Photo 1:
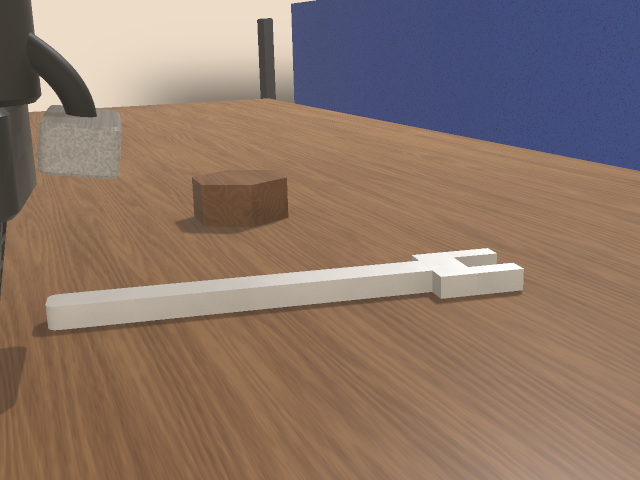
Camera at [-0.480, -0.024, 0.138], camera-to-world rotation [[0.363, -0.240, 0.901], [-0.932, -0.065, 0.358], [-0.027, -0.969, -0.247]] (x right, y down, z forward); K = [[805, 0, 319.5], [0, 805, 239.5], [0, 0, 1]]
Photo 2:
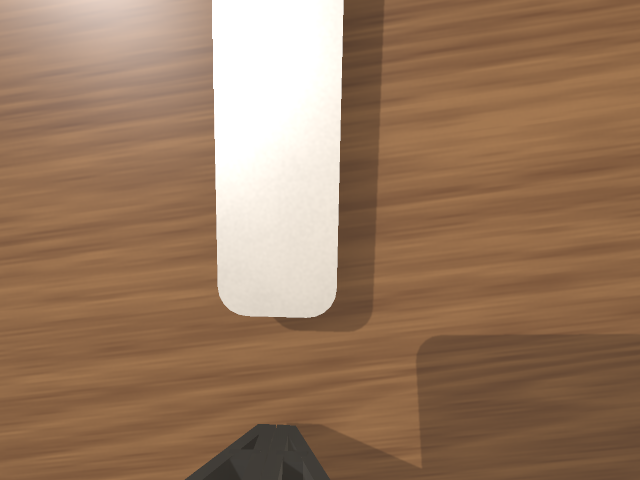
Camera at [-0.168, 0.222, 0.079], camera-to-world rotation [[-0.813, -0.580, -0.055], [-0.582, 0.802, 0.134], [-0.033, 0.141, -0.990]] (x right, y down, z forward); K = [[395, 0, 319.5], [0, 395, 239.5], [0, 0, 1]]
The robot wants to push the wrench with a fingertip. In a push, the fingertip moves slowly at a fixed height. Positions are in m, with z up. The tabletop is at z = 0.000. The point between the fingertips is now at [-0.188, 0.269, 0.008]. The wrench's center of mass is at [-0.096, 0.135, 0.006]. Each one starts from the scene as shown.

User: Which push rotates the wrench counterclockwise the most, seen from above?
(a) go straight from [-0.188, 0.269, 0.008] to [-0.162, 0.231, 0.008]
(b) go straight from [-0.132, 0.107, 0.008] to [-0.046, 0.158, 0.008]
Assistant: (b)

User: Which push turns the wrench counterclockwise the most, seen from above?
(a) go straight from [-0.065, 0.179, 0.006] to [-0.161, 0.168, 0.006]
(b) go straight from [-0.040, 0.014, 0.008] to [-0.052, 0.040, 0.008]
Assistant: (a)

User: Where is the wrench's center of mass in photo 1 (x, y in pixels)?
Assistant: [311, 287]

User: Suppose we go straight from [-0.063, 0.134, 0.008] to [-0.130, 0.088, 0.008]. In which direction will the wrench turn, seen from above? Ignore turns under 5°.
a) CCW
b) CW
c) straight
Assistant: b

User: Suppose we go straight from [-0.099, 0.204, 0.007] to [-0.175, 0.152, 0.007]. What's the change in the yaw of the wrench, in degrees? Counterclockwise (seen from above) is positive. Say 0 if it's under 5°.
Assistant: 29

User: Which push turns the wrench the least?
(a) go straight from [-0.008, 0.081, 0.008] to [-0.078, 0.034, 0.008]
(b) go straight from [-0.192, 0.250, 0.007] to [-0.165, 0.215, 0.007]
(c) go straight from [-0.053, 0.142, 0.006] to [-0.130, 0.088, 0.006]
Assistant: (b)

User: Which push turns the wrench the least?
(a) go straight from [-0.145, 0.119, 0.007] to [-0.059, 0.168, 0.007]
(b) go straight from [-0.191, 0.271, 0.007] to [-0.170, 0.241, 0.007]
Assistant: (b)
